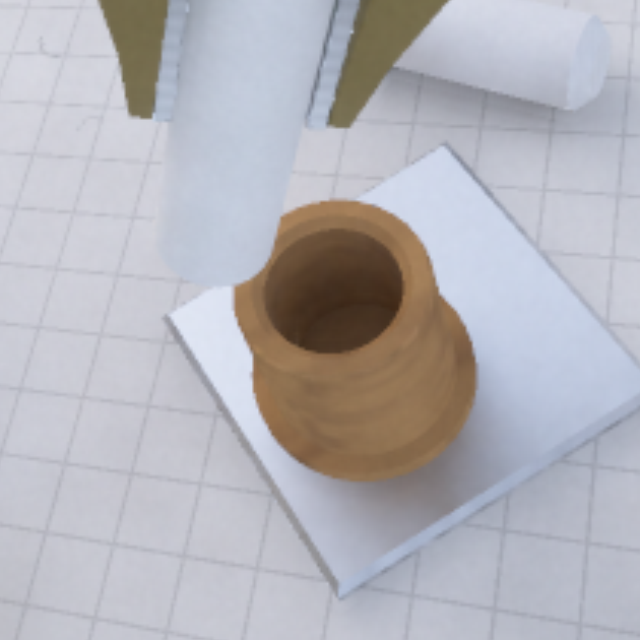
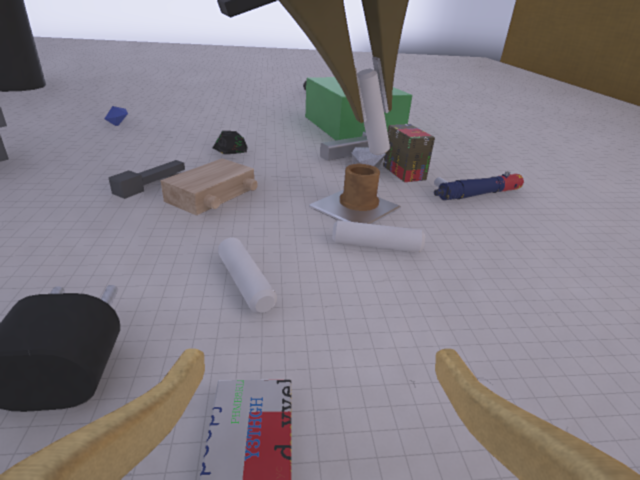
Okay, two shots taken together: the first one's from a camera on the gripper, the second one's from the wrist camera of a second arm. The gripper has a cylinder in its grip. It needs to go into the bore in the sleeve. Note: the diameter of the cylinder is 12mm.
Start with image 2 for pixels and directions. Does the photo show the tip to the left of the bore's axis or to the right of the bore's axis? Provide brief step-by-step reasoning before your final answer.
Tip at [380, 151], bore at [362, 169]
Gap along the axis ≈ 10.6 mm
Pushed straight in, it lands at [377, 168]
Its miss has a component of 14.9 px to the right
Scale that way ≈ 1.66 px/mm
Offset = 14.9 / 1.66 = 9.0 mm
Answer: right
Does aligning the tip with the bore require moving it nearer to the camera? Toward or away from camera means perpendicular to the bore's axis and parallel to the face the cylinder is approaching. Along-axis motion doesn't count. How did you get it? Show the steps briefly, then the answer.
Image 2: tip at [380, 151], bore at [362, 169]
Image 1: tip at [211, 244], bore at [330, 284]
Let g be the gap along the axis, d the offset away from image 2's camera, and s the offset to the right in image 2
s ≈ 9.0 mm
In image 2 it looks 11.5 mm out along the axis: 0.93 g + 0.36 d - 0.01 s = 11.5
In image 1 it looks 7.5 mm out along the axis: 0.5 g - 0.64 d + 0.58 s = 7.5
Solving: g = 10.6 mm, d = 4.7 mm
Answer: yes
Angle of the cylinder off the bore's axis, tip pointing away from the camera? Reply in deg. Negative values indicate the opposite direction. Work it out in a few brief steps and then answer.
If it were straight, the cylinder would be seen about 72° from end-on
It's seen about 62° from end-on
Its top leans 72 - 62 = 10° nearer to the camera, so its tip points further from the camera
Answer: 10
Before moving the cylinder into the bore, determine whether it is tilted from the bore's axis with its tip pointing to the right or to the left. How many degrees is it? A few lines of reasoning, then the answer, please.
Tip at [380, 151]
30 mm back along its center line: [371, 103]
If it were straight, that would be at [387, 99]
The difference has a component of 15.4 px to the left
At about 1.81 px/mm, that's 15.4 / 1.81 = 8.5 mm
Its top leans asin(8.5 / 30) = 16° that way, so its tip points to the right
Answer: 16 degrees right
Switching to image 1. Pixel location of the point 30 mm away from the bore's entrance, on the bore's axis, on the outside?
[271, 123]
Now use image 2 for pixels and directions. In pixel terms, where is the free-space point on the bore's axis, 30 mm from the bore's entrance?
[368, 119]
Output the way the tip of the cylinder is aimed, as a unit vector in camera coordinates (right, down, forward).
[0.25, 0.76, 0.60]
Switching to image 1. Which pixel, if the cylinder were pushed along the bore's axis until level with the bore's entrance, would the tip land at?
[234, 295]
